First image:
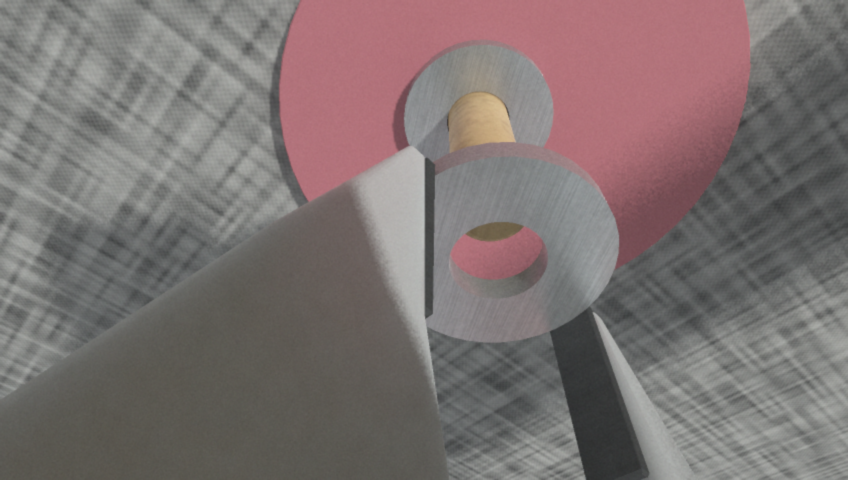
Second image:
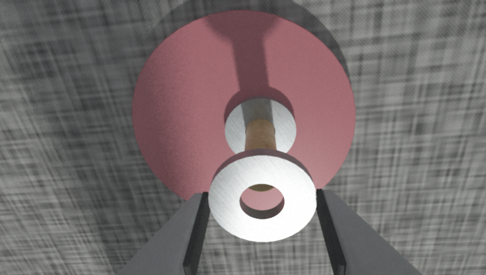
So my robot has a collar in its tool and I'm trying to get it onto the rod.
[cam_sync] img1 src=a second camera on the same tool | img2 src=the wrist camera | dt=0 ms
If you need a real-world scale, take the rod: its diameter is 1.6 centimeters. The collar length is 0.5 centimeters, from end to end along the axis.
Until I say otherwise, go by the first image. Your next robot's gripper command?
It's lined up and straight, so push it straight on.
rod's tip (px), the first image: (492, 214)
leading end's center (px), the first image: (495, 243)
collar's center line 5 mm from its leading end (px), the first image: (498, 261)
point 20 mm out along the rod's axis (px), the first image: (503, 281)
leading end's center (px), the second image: (261, 193)
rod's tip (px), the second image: (260, 179)
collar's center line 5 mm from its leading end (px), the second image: (262, 201)
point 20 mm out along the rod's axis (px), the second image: (261, 212)
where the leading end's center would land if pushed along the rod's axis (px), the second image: (261, 178)
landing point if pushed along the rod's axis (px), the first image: (490, 214)
